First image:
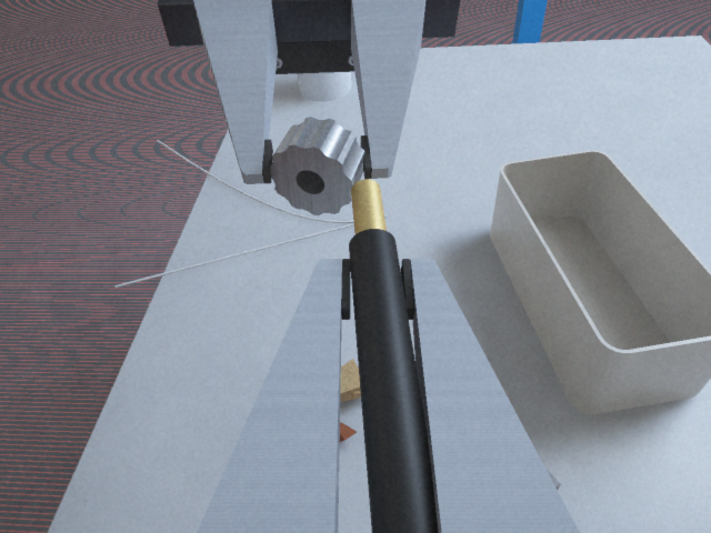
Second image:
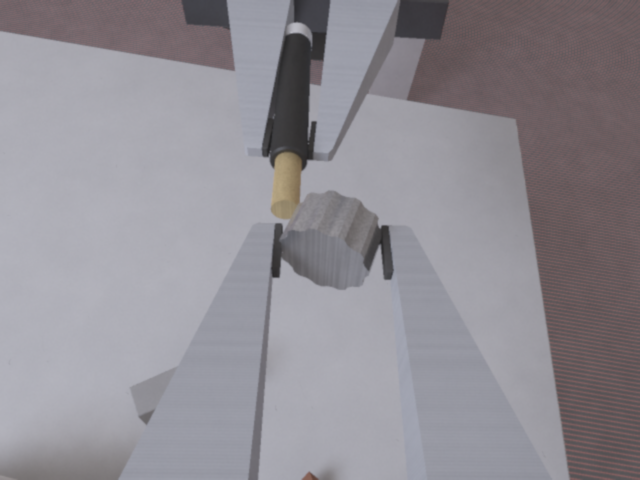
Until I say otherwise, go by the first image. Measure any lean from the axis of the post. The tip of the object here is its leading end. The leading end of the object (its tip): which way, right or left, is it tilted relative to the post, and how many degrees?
Left, 20°
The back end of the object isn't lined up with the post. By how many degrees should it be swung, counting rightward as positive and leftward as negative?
-20°
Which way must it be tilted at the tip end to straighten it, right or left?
right
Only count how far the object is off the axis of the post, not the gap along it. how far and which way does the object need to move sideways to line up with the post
15.4 mm right
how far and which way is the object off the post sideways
15.4 mm left
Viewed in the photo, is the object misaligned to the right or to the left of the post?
Left
